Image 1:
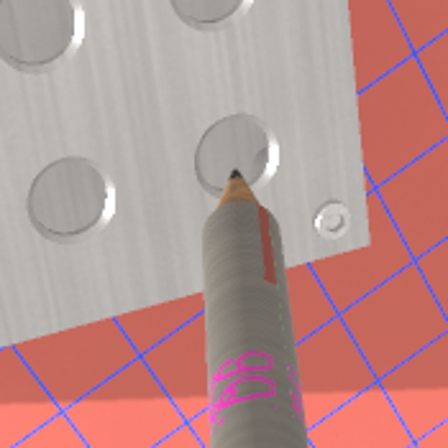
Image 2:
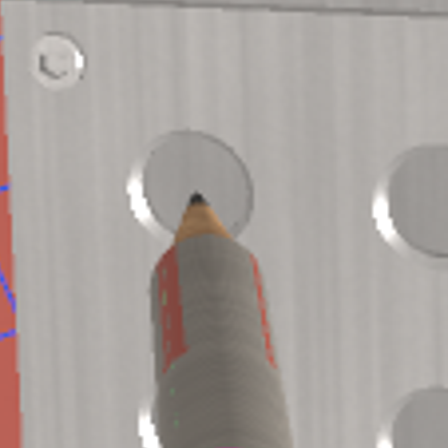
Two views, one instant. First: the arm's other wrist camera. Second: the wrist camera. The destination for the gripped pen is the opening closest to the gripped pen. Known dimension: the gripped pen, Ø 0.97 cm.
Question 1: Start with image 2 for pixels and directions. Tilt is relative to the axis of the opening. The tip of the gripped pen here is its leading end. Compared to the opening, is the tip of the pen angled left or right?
Left.
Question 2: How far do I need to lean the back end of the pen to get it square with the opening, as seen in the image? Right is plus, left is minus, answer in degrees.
-18.3°
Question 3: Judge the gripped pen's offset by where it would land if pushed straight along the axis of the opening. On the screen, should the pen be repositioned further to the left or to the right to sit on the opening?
It should be repositioned further to the left.
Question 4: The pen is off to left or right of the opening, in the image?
Right
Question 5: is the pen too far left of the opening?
no
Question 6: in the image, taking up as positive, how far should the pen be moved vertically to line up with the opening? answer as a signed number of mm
-0.7 mm
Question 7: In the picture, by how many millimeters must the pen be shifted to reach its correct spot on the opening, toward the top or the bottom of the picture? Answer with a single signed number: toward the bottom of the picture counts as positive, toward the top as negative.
+0.7 mm
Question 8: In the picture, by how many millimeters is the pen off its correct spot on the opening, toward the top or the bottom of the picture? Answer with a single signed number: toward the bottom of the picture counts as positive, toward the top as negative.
-0.7 mm
